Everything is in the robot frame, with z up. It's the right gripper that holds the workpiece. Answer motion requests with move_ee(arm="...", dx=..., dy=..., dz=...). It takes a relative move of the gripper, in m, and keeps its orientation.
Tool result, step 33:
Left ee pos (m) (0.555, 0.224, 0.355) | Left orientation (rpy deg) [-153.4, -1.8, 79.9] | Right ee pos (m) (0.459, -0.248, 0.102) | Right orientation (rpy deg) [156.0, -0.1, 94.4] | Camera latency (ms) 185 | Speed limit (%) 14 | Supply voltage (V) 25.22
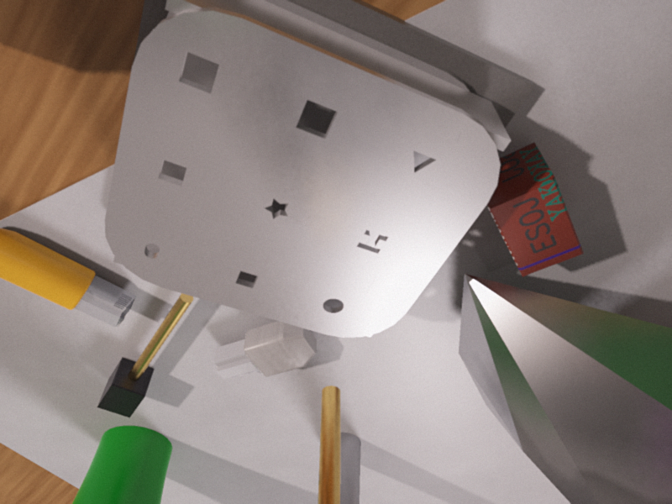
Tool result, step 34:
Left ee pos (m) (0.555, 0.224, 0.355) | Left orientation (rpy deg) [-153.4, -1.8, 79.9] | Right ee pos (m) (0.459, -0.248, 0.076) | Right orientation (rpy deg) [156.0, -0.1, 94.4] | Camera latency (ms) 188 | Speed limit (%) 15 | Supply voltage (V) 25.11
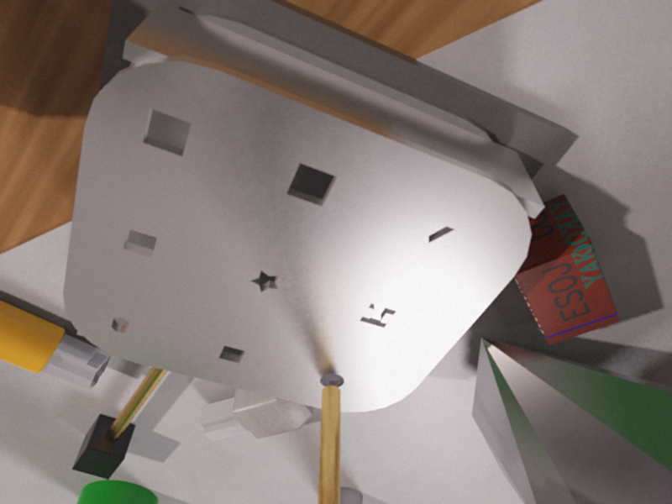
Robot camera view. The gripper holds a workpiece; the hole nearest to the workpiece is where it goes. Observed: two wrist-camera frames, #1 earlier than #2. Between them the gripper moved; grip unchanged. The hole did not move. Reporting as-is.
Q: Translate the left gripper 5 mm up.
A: move_ee(arm="left", dx=0.000, dy=0.000, dz=0.005)
